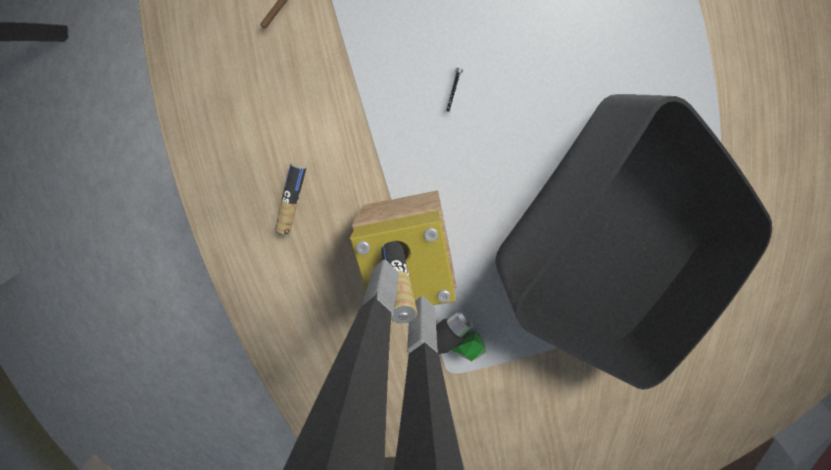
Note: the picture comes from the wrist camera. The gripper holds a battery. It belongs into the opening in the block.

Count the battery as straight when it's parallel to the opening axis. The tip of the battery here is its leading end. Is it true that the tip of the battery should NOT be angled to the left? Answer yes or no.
yes

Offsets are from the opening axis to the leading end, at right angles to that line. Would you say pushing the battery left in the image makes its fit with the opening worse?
Yes

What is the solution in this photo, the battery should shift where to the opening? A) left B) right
B

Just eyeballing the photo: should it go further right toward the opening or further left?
It should go further right.

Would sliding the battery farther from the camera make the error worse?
No

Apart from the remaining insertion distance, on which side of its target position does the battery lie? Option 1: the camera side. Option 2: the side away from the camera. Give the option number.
1

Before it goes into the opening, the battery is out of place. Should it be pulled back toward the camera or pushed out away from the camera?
Pushed out

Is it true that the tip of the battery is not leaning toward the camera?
No
